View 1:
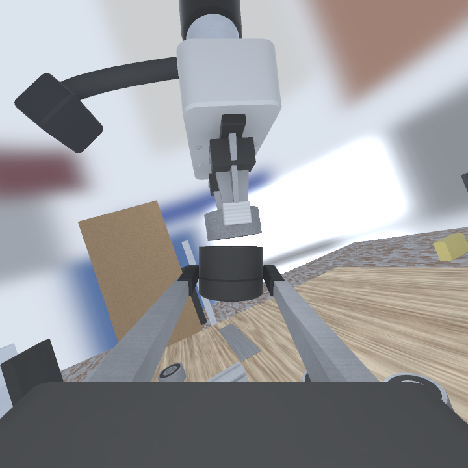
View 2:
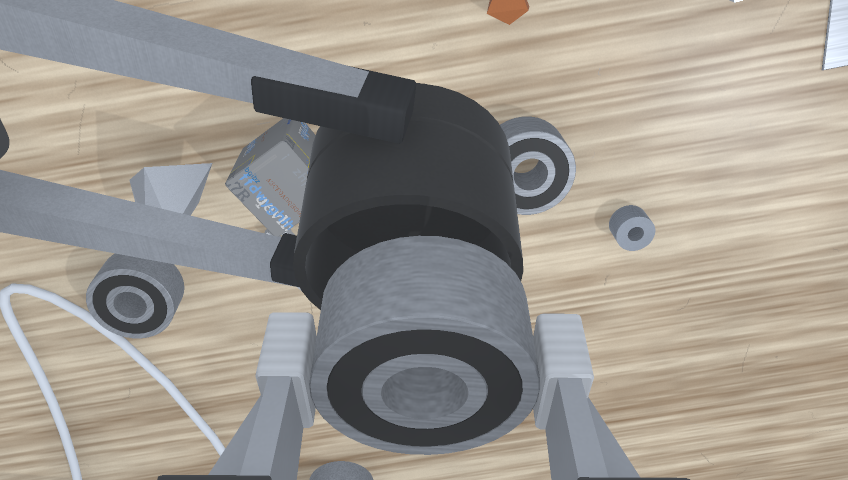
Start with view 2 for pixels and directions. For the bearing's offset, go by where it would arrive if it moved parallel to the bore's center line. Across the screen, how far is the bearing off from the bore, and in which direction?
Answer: 3.6 mm to the right

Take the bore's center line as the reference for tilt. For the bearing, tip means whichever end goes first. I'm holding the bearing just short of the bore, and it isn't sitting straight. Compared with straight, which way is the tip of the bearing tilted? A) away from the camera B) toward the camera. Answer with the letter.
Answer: A

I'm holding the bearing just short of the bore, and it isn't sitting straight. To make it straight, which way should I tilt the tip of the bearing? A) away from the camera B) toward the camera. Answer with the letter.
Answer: B

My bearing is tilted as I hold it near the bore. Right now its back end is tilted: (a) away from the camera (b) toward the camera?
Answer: b

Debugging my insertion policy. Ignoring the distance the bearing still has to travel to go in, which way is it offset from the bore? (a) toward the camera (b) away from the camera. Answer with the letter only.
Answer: b

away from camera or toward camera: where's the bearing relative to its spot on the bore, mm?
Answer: away from camera, 3.5 mm

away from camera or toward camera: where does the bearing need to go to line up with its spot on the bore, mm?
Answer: toward camera, 3.5 mm
